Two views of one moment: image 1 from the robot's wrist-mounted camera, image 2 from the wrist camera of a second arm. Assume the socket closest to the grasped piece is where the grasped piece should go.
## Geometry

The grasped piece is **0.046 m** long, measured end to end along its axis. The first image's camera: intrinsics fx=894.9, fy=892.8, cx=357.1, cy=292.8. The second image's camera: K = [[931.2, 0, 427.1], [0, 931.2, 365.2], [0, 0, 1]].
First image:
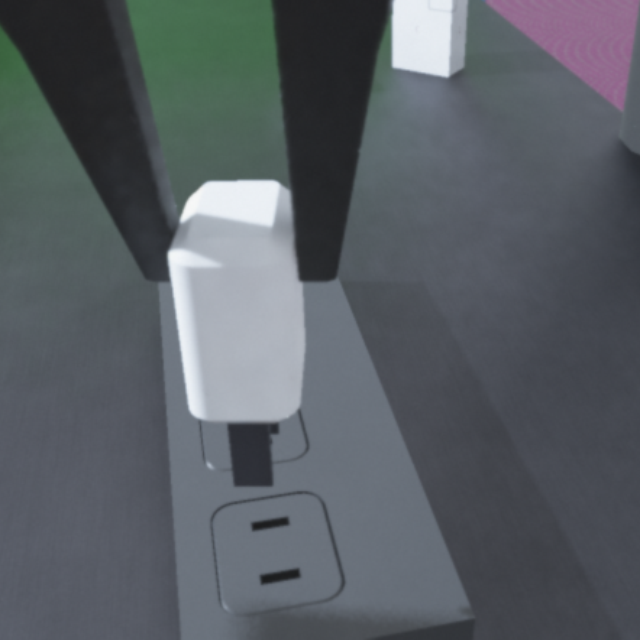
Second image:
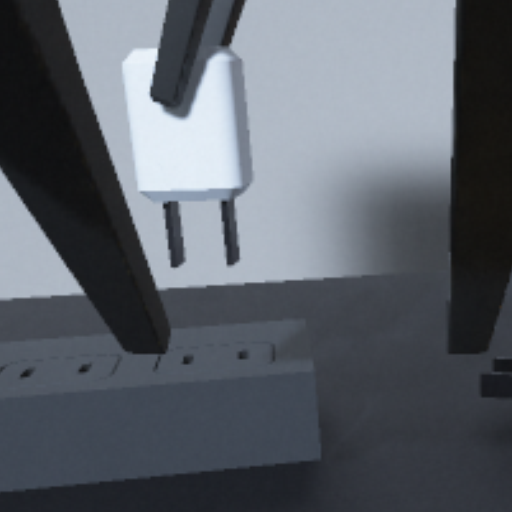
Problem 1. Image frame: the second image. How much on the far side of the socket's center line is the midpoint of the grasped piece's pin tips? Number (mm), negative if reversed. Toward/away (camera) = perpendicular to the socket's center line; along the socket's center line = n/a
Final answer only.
-1.7
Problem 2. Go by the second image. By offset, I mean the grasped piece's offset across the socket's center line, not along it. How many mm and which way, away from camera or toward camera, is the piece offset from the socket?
1.7 mm toward the camera.
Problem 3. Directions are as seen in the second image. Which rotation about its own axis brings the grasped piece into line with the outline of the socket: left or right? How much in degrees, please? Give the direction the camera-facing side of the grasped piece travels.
Right, 12.4°
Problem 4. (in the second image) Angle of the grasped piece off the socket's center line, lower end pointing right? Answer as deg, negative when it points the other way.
0.0
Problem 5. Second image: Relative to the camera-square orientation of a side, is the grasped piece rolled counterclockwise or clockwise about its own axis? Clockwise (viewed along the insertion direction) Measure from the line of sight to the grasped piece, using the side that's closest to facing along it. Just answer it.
Clockwise
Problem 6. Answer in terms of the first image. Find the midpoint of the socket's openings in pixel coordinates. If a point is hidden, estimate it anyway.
(275, 549)
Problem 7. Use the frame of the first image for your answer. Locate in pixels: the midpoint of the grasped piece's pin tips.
(257, 458)
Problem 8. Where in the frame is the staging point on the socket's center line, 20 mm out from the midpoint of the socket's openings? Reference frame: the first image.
(268, 466)
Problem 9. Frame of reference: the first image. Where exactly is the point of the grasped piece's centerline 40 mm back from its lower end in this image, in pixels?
(239, 248)
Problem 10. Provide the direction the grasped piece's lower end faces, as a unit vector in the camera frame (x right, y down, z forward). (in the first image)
[0.01, 0.85, 0.52]
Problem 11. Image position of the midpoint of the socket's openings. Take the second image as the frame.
(215, 357)
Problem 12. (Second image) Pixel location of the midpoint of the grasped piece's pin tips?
(206, 264)
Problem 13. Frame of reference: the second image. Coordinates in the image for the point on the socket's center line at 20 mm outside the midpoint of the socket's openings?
(206, 273)
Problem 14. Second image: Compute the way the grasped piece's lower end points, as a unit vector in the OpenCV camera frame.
[0.04, 0.95, 0.30]
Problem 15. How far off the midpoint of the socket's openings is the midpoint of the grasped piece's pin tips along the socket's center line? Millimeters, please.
22.4 mm
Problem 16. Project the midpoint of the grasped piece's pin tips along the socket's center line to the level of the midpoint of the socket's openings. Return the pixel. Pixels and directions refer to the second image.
(216, 359)
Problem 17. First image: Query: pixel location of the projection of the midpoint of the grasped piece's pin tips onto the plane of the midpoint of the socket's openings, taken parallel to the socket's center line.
(266, 551)
